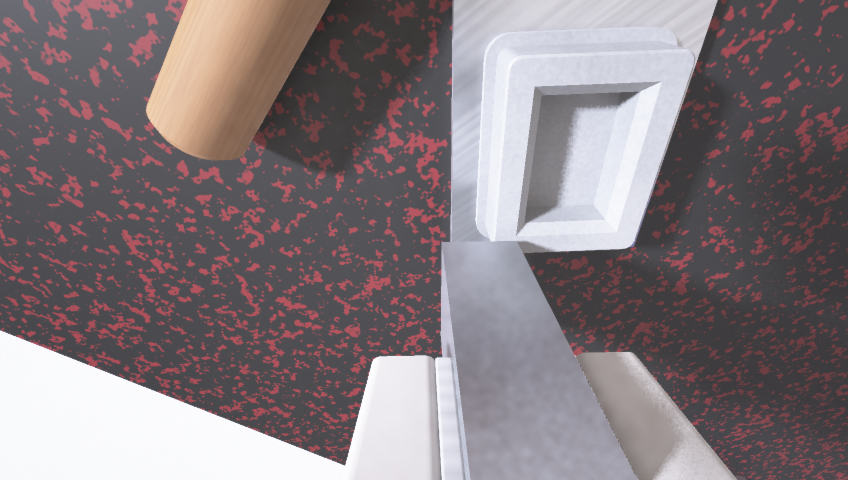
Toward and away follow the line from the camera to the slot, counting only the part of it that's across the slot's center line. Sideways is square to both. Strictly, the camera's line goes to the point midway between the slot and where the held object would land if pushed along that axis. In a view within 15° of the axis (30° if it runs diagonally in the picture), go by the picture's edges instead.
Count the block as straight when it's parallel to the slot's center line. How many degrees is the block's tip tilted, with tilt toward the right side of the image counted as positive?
-3°
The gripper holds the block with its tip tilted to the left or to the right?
The tip is tilted to the left.
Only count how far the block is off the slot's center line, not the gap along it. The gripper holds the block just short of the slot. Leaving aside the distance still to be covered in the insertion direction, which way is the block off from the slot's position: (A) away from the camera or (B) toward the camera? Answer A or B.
A
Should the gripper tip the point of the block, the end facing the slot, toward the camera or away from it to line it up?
Toward the camera
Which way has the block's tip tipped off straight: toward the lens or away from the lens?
Away from the lens, by 7°.
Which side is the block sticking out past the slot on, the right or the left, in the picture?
left
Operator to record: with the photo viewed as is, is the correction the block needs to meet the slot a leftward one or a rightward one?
Rightward
